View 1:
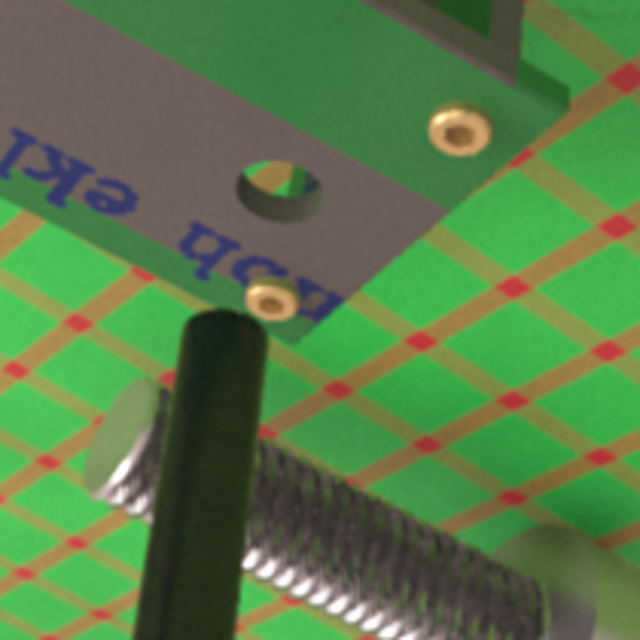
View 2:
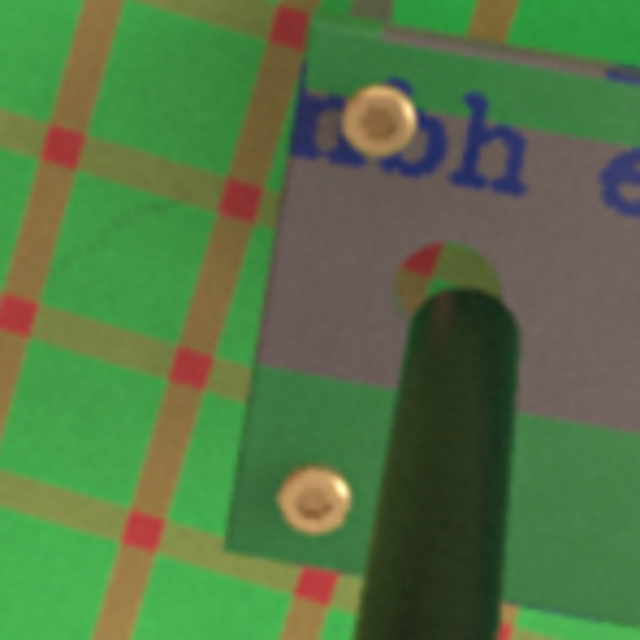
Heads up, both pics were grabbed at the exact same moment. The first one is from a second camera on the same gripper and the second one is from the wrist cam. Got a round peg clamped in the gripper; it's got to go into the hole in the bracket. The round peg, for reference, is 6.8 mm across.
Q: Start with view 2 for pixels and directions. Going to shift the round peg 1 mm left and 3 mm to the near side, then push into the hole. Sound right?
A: Not yet. That move goes the wrong way. Tilt the round peg's tail end 4° to the near side, pivoting on its tip. Move the round peg 1 mm left and 3 mm to the far side. Then push it straight in.
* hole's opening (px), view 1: [280, 193]
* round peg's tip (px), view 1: [225, 334]
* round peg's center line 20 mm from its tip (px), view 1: [194, 557]
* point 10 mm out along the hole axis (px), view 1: [261, 287]
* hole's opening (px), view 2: [447, 295]
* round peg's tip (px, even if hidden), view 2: [464, 336]
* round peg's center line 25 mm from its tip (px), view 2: [436, 561]
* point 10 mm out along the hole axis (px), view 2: [442, 355]
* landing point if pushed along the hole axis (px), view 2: [468, 257]
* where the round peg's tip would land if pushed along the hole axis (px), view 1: [251, 206]
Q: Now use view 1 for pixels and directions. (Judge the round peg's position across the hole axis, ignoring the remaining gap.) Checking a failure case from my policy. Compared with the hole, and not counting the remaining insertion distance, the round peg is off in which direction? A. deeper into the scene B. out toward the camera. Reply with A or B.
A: A
